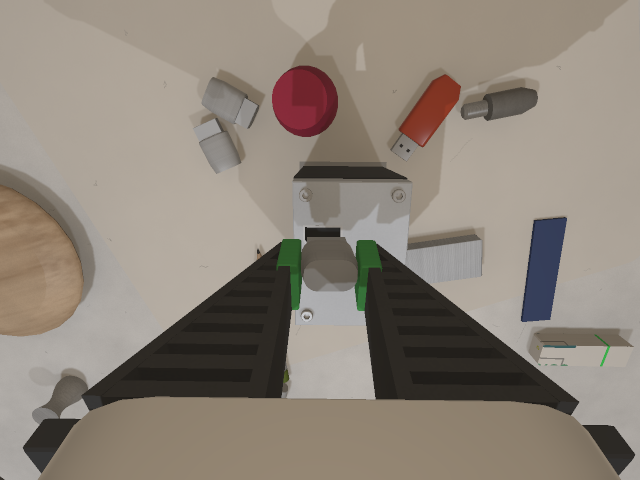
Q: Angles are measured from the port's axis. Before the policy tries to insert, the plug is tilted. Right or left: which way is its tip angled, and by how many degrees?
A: Left, 3 degrees

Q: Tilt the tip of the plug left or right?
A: Right

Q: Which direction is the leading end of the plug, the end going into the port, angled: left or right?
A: left

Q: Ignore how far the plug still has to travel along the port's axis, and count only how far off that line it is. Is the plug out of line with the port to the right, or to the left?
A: right

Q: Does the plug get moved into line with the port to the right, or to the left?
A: left

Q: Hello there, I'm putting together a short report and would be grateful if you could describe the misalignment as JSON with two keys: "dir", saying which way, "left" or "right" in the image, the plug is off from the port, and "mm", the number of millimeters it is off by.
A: {"dir": "right", "mm": 1.3}
